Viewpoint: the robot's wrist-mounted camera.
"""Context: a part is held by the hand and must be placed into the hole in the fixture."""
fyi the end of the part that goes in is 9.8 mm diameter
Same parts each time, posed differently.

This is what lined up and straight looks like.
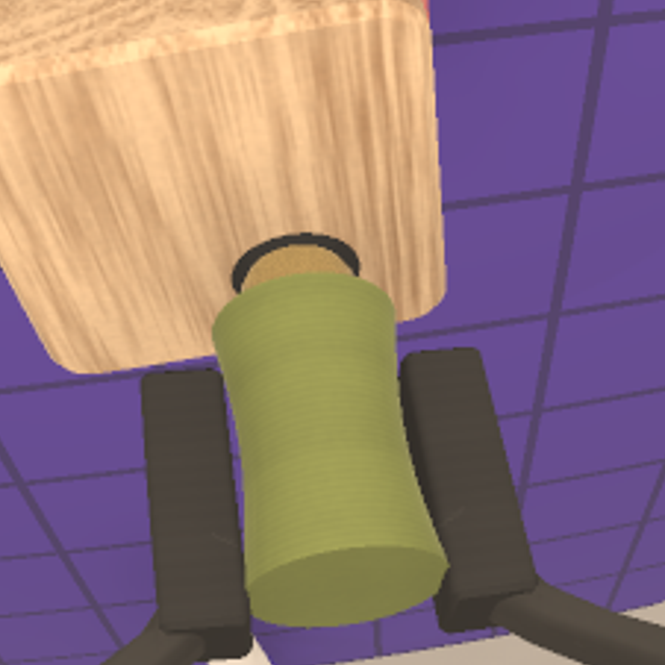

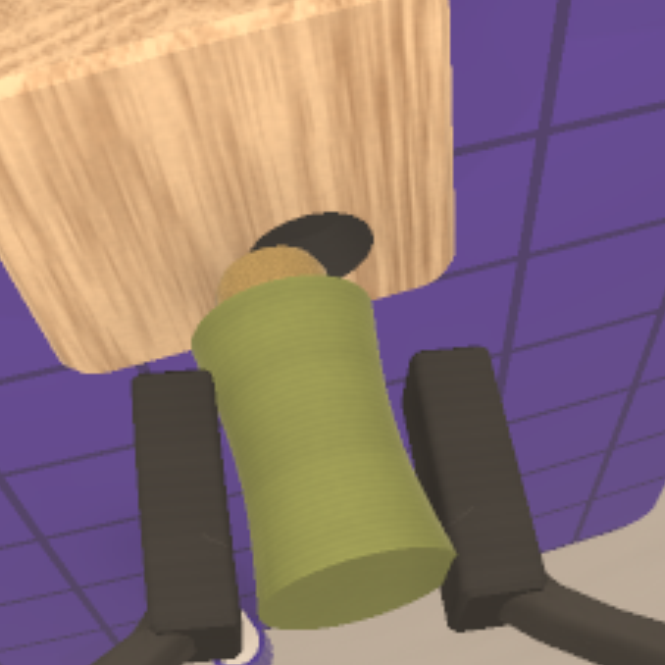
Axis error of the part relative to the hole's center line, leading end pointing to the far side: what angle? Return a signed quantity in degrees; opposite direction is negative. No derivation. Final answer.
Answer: 0
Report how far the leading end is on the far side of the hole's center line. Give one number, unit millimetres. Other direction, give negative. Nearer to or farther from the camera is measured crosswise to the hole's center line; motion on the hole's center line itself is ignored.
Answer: 1.2

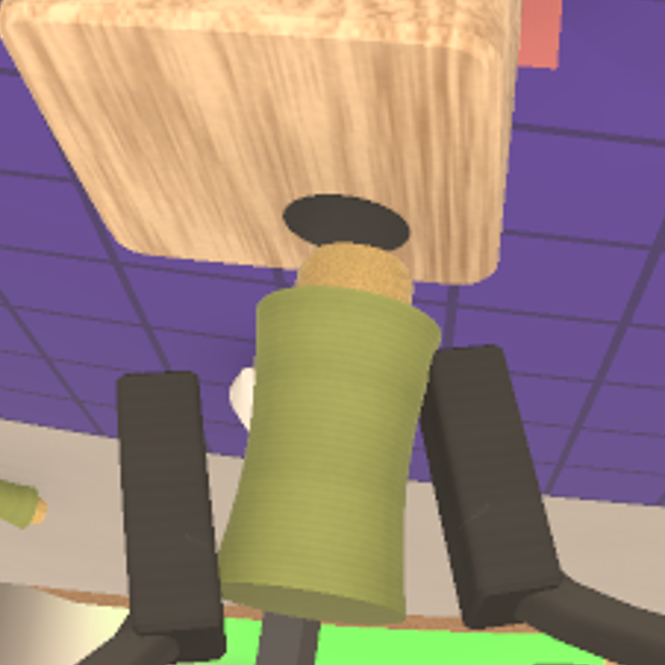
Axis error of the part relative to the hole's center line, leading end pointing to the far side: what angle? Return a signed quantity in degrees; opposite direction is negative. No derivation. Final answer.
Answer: 0
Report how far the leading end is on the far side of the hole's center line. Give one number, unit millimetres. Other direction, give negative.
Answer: -0.8

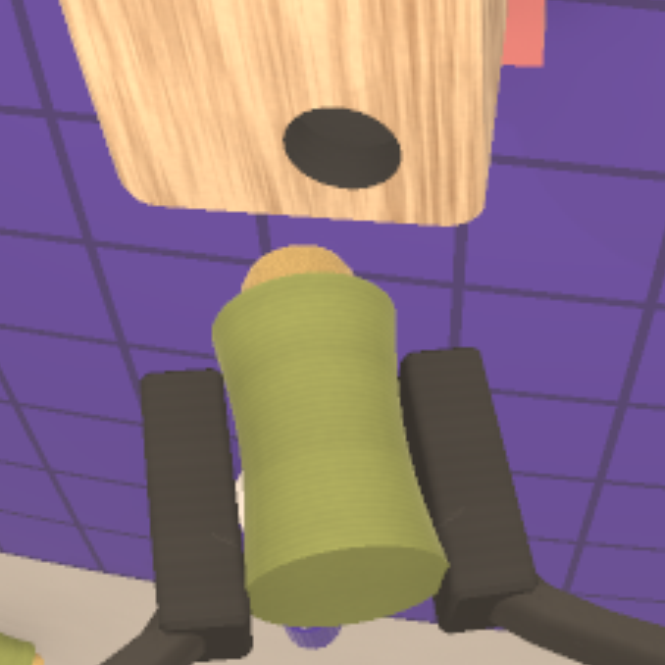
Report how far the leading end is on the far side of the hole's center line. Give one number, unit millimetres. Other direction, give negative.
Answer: 0.9

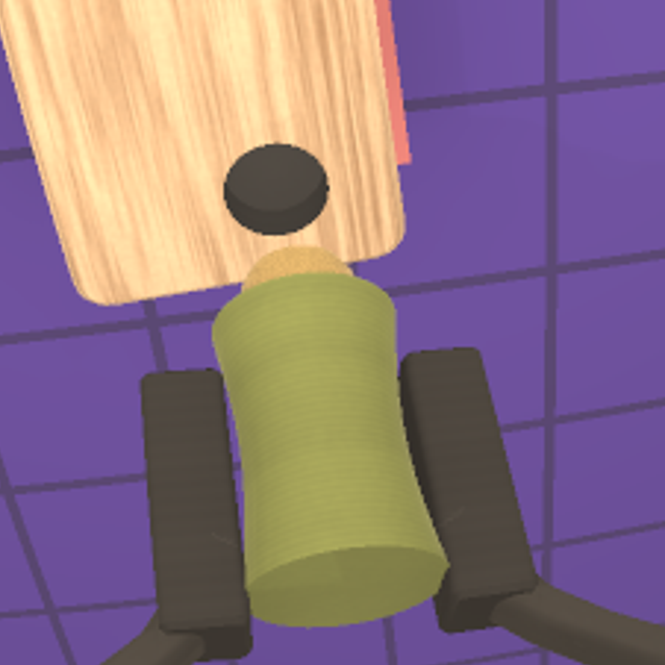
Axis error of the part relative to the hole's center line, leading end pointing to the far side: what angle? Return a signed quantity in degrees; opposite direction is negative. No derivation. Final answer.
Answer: -21
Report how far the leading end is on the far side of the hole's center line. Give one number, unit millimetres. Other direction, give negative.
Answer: -5.3
